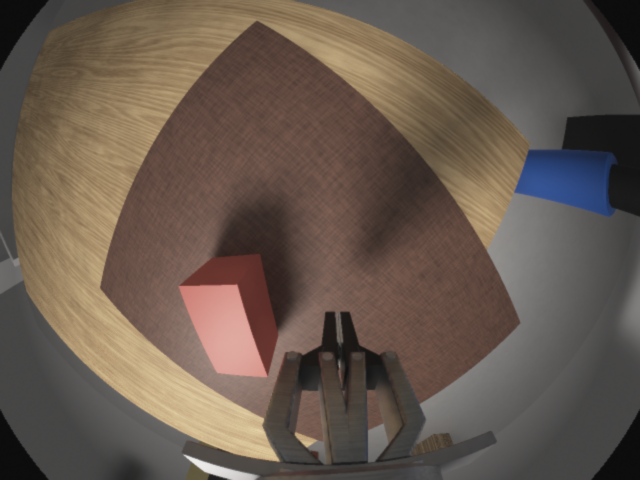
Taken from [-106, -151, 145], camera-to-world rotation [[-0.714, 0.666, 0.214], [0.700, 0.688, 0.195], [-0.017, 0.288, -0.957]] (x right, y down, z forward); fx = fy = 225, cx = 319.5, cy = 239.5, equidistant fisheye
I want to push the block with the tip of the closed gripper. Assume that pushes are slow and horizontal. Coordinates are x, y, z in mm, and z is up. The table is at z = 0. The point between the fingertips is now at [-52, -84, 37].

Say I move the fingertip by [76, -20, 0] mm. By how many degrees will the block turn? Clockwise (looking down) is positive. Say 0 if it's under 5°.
38
